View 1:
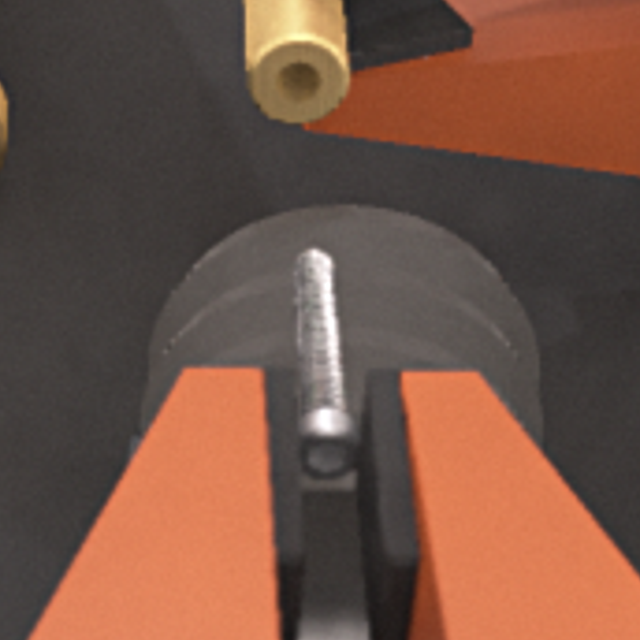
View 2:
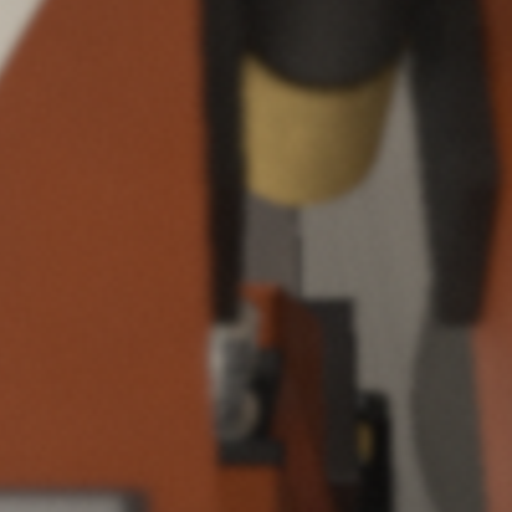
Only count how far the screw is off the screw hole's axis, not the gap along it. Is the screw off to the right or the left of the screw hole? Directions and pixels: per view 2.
It's off to the left.
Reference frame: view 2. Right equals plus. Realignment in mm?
2.0 mm
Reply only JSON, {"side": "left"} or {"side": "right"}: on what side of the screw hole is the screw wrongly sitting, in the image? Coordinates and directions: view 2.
{"side": "left"}
